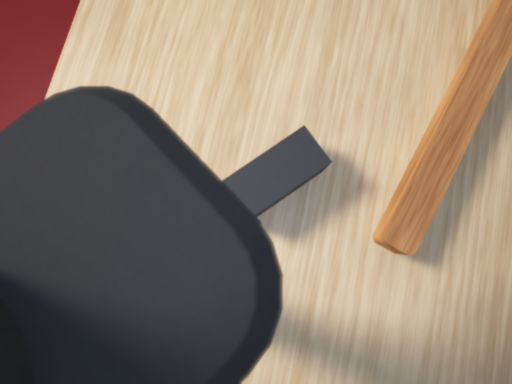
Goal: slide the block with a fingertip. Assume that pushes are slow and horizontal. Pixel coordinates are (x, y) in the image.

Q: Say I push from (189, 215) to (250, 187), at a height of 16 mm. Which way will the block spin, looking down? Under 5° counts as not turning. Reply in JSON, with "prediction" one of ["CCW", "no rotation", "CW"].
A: {"prediction": "no rotation"}
